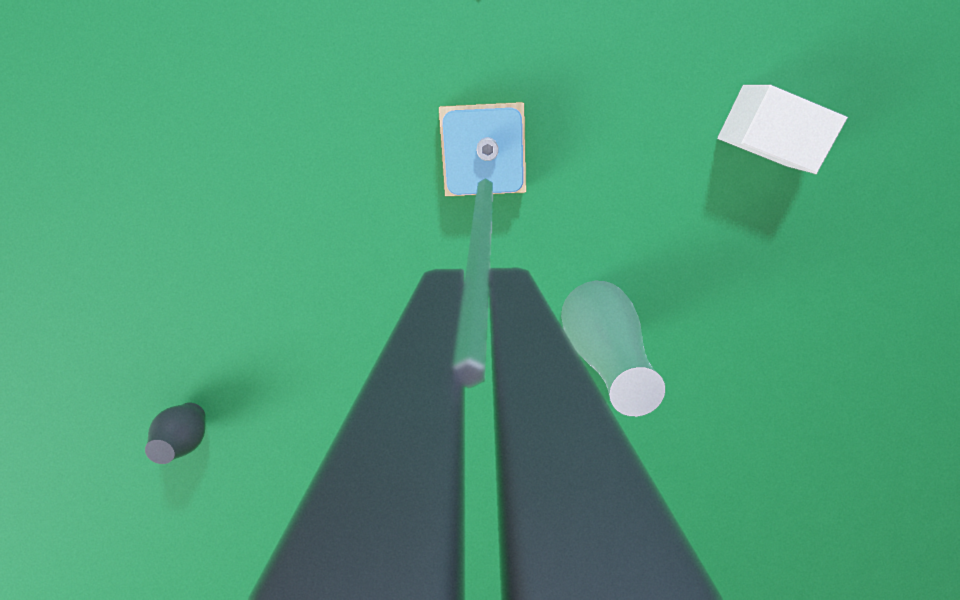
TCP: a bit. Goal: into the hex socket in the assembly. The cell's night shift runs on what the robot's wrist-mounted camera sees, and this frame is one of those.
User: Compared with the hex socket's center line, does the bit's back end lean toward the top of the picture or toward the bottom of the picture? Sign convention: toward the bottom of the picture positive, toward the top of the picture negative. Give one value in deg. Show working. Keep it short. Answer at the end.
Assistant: Tip at [485, 186]
50 mm back along its center line: [476, 287]
If it were straight, that would be at [492, 245]
The difference has a component of 42.5 px toward the bottom of the picture
At about 6.78 px/mm, that's 42.5 / 6.78 = 6.3 mm
Its back end leans asin(6.3 / 50) = 7° that way, so its tip points toward the top of the picture
Final answer: +7
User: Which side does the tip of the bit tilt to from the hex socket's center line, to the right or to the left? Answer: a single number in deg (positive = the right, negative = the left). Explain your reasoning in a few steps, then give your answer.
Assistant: Tip at [485, 186]
50 mm back along its center line: [476, 287]
If it were straight, that would be at [492, 245]
The difference has a component of 15.5 px to the left
At about 7.06 px/mm, that's 15.5 / 7.06 = 2.2 mm
Its back end leans asin(2.2 / 50) = 3° that way, so its tip points to the right
Final answer: +3
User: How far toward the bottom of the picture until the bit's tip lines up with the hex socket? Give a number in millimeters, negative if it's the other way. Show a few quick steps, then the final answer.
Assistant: Tip at [485, 186], hex socket at [487, 150]
Gap along the axis ≈ 80.0 mm
Pushed straight in, it lands at [481, 148]
Its miss has a component of 1.4 px toward the top of the picture
Scale that way ≈ 2.99 px/mm
Offset = 1.4 / 2.99 = 0.5 mm
Final answer: +0.5
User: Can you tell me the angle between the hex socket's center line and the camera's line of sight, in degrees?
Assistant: 6
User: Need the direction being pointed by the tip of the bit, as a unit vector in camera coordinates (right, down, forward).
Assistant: [0.02, -0.48, 0.88]
